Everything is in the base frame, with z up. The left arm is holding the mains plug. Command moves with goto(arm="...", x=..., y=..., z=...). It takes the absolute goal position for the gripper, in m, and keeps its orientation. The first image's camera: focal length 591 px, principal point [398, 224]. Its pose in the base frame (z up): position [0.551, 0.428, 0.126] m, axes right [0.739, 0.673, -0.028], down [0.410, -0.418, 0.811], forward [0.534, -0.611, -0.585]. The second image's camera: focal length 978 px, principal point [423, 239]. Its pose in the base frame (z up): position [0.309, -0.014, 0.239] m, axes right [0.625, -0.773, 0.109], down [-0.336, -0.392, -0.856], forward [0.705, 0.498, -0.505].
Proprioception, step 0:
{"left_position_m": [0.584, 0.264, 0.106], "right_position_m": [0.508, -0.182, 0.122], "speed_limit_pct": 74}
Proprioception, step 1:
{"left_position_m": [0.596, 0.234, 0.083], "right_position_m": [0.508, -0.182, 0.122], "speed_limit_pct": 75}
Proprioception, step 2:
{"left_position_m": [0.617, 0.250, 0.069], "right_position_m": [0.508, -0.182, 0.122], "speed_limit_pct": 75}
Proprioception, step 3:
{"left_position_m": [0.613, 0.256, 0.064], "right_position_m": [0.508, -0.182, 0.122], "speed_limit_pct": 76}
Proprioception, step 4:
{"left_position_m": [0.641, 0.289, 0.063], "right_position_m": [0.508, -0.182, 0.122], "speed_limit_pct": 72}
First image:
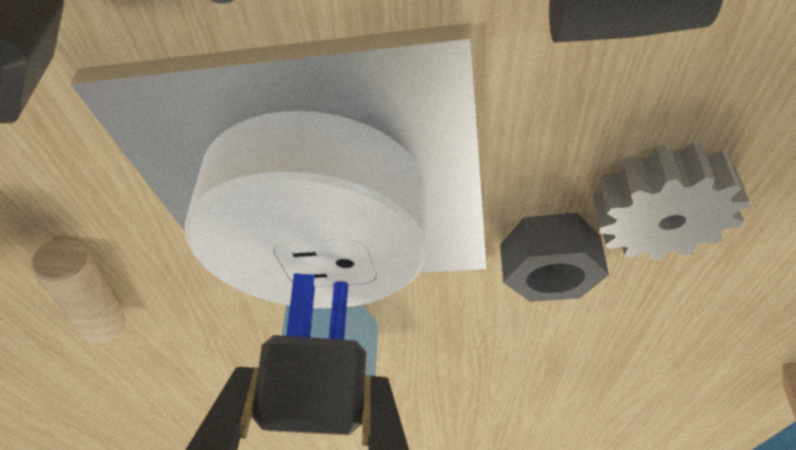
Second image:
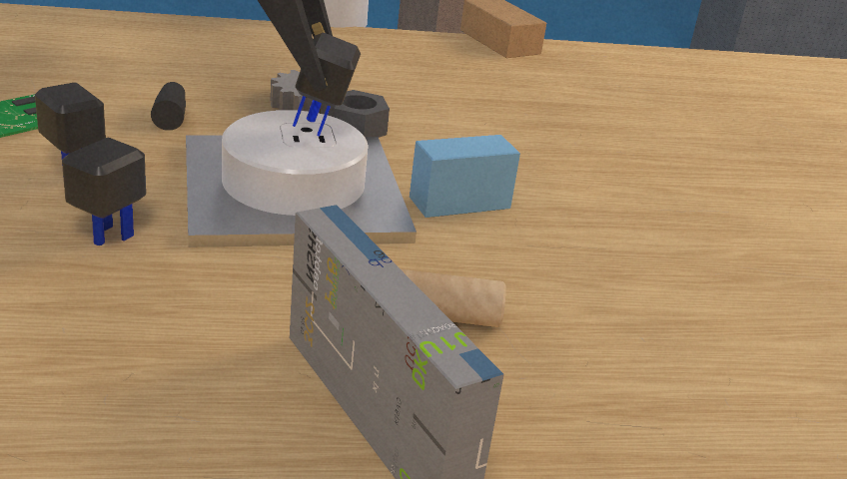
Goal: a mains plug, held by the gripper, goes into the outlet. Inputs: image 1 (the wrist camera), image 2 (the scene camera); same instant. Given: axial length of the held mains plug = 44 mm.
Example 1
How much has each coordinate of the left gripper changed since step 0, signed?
[0.057, 0.025, -0.043]
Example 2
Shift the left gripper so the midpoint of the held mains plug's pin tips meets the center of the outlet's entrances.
goto(arm="left", x=0.642, y=0.290, z=0.057)
